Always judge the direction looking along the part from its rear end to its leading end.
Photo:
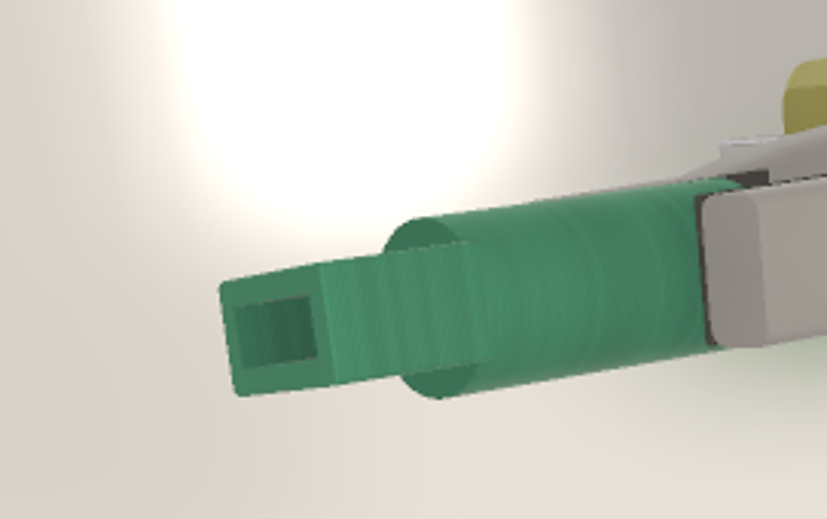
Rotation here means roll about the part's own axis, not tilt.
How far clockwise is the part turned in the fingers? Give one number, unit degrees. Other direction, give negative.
6
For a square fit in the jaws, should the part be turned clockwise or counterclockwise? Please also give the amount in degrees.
6° counterclockwise
